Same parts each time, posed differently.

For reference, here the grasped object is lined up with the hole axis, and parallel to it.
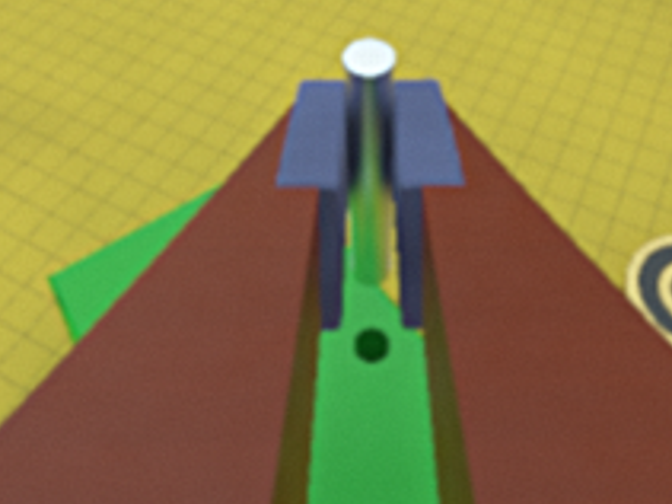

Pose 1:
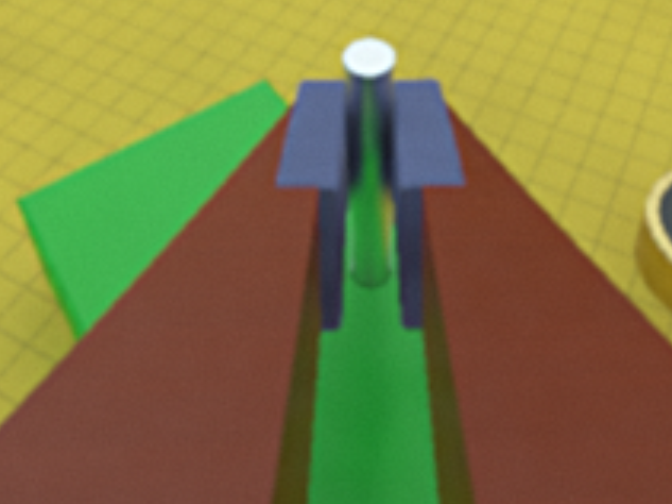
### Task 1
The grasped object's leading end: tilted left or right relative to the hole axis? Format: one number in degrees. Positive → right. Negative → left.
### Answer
0
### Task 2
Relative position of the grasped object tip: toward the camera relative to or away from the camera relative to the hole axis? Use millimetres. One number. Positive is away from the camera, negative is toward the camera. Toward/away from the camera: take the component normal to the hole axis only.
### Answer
0.0

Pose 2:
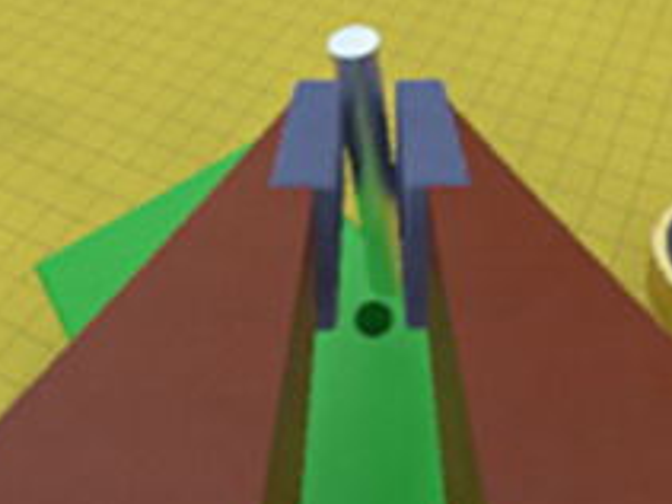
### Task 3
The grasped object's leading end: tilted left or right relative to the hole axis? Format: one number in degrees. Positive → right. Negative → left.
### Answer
1
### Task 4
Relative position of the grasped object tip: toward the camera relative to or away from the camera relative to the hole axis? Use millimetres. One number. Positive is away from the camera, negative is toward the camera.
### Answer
0.0

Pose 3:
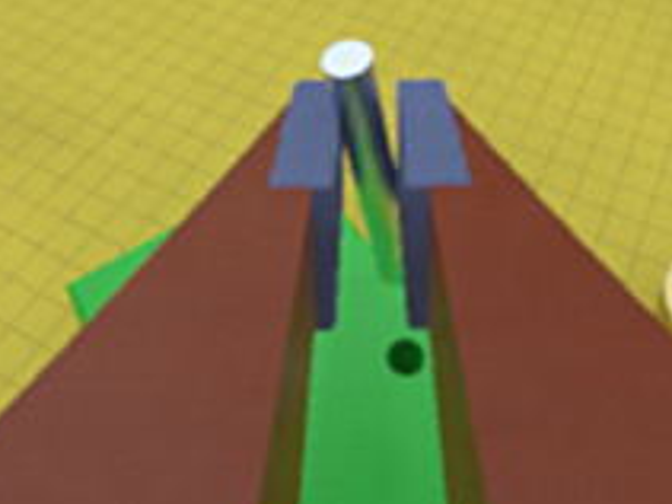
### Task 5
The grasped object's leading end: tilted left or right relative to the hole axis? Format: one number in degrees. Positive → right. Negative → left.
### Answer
9
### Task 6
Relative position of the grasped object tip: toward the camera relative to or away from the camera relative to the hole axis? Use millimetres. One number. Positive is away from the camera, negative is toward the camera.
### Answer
4.1

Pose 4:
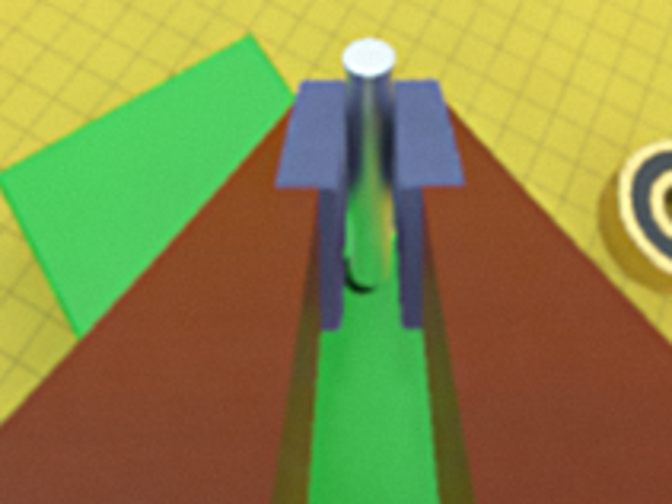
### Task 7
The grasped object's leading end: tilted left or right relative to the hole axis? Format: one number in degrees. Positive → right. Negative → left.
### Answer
7
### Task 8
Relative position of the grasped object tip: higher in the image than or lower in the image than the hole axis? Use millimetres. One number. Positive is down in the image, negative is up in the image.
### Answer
0.2

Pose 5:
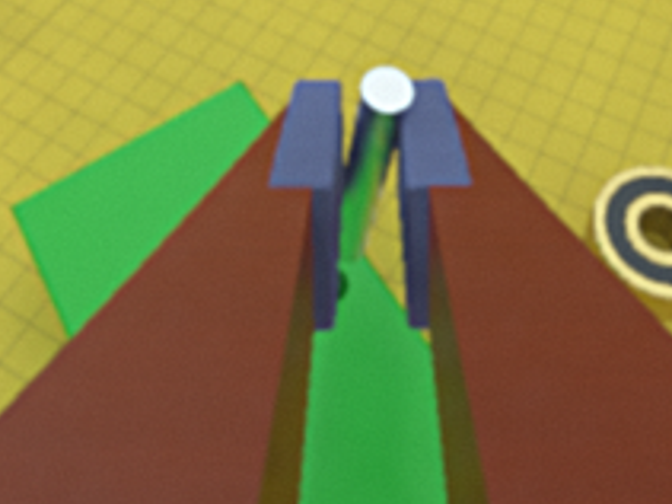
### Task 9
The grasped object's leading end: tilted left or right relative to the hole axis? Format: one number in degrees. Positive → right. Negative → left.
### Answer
-8
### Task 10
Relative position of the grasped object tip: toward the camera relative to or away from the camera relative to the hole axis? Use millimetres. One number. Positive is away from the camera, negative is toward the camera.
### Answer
0.5

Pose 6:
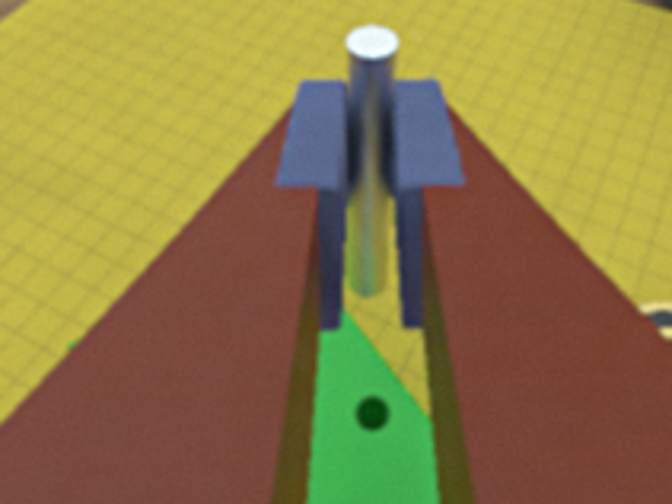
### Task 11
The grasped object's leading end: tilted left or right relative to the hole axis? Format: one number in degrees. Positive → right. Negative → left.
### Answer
-1
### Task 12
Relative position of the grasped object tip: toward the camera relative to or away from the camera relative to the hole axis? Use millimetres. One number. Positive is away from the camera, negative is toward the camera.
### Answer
-1.7

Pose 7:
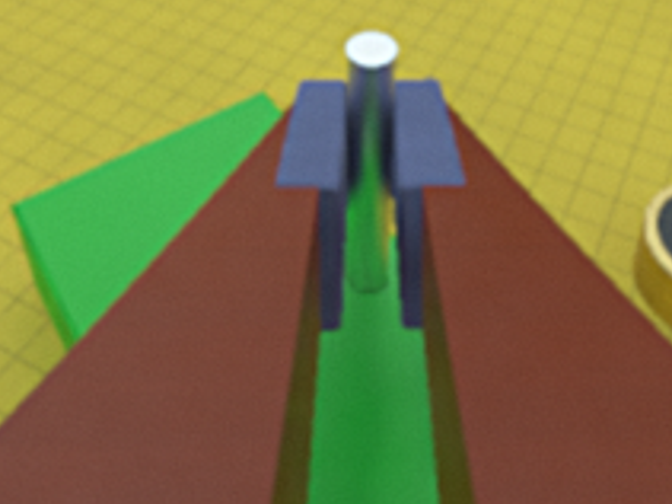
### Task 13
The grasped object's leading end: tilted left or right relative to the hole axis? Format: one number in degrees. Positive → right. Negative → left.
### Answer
0
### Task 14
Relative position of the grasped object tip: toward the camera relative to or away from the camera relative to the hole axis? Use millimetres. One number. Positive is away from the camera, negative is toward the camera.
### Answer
-0.1
